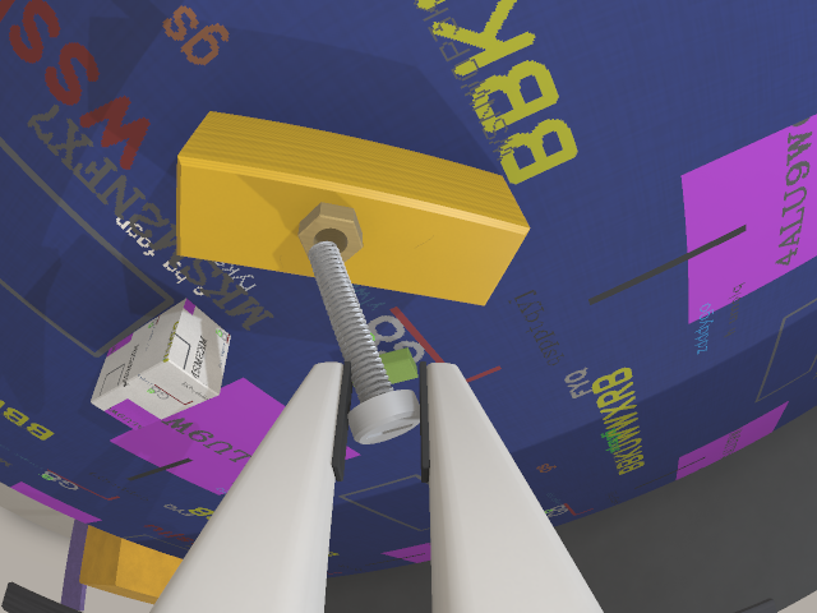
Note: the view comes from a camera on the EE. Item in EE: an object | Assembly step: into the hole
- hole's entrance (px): (330, 242)
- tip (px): (322, 250)
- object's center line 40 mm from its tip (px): (374, 390)
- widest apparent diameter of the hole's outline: 34 px
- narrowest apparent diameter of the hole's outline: 27 px
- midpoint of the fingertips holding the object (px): (385, 370)
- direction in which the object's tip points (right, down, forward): [-0.37, -0.80, 0.47]
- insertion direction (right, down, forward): [-0.10, -0.71, 0.70]
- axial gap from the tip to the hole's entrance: 2.3 mm
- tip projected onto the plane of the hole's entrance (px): (322, 245)
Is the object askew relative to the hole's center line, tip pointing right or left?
left
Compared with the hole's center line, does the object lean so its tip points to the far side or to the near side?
near side
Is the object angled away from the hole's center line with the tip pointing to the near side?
yes
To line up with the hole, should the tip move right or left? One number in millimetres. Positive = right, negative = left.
+2.0
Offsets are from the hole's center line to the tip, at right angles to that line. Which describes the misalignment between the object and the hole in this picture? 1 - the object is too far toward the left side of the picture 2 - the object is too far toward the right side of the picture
1
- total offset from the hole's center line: 2.2 mm
